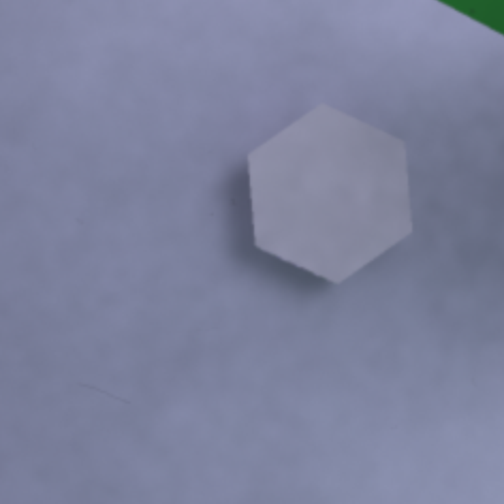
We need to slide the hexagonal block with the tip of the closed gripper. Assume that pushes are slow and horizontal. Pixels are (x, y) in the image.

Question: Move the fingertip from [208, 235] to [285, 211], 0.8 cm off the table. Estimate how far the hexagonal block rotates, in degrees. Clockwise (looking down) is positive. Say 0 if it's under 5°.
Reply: 0
